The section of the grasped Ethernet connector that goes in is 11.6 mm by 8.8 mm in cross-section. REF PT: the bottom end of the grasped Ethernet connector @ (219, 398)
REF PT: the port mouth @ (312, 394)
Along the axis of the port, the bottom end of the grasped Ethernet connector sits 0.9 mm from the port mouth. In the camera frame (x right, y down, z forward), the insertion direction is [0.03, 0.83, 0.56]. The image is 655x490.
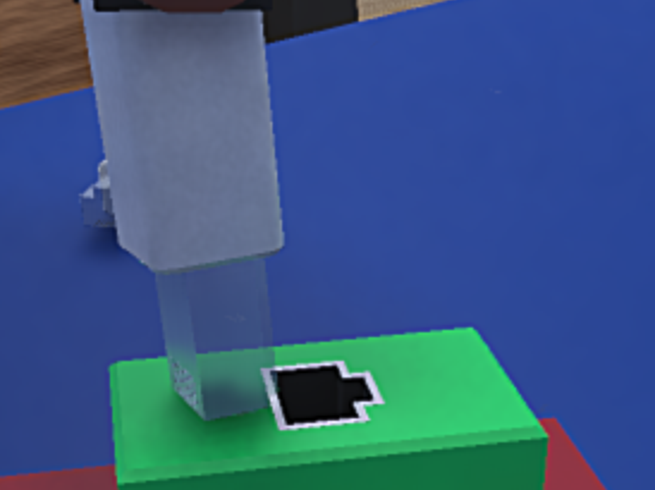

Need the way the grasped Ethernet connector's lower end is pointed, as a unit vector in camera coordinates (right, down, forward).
[0.09, 0.88, 0.46]
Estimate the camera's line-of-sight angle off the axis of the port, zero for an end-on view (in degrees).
63°
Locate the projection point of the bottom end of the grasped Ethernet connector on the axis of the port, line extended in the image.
(312, 386)
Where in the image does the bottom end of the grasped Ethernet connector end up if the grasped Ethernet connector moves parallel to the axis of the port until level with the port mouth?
(219, 406)
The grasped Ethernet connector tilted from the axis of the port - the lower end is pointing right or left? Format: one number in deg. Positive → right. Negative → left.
3
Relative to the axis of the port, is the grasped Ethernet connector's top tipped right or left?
Left
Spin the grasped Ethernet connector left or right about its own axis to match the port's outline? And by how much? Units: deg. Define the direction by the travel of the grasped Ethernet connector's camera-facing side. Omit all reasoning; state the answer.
Left, 13°
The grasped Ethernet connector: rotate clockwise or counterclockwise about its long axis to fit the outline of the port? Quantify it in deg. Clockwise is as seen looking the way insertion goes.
Clockwise, 13°
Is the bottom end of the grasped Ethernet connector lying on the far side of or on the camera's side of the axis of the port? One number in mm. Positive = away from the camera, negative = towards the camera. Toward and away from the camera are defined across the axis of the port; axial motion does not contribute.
-2
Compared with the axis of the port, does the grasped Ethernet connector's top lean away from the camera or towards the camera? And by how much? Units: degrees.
Away, 7°
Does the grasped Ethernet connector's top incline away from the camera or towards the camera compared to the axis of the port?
Away
